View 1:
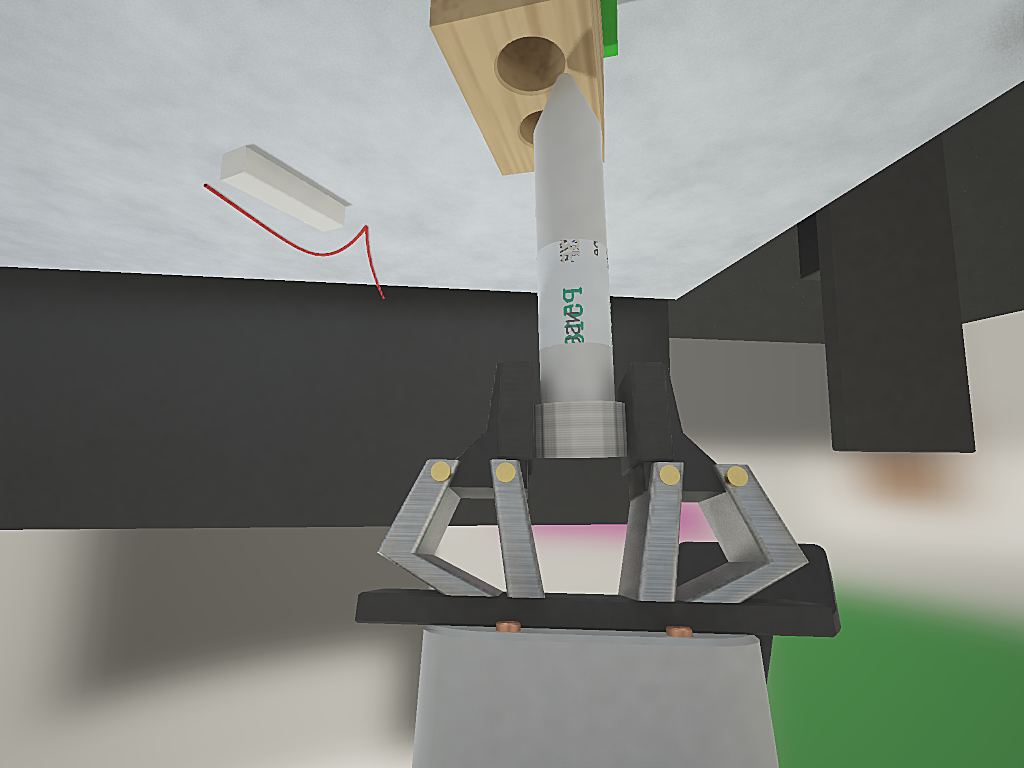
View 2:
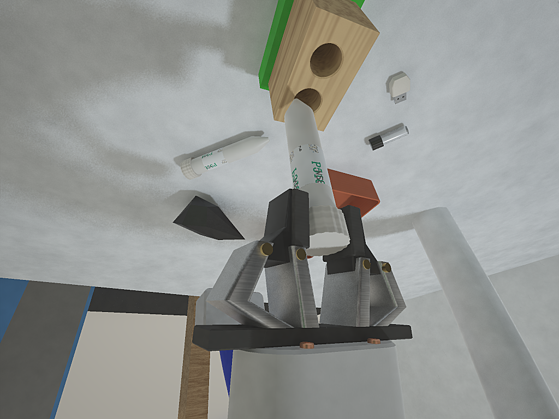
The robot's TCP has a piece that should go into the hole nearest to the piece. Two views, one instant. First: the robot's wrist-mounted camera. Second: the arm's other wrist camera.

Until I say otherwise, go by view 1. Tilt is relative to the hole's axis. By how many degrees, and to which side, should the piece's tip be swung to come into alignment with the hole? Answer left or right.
2 degrees, right
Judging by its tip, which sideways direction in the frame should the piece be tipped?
Right
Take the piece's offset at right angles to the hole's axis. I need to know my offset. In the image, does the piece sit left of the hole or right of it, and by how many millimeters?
Right of it, 10.4 mm
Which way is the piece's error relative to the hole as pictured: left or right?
Right
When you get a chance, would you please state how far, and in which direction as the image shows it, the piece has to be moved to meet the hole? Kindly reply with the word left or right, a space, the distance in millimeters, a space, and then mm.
left 10.4 mm
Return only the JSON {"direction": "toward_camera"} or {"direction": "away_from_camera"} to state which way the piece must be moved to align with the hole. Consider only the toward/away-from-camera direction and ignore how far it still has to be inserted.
{"direction": "away_from_camera"}
